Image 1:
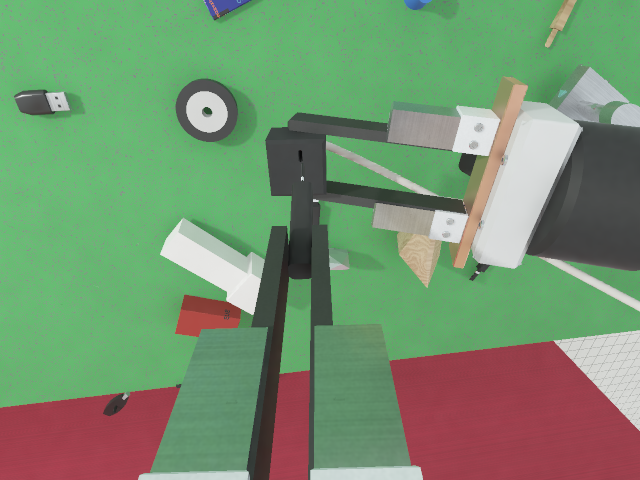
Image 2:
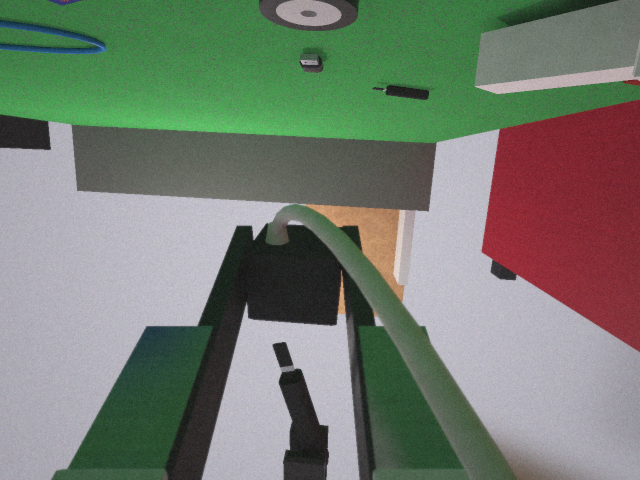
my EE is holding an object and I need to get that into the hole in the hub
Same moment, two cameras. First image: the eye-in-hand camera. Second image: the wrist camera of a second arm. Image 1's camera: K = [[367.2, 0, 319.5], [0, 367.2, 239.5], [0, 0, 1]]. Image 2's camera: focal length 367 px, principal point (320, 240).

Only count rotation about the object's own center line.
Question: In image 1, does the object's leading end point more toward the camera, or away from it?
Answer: away
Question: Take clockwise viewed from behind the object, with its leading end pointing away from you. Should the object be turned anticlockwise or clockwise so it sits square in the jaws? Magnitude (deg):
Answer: 0 degrees
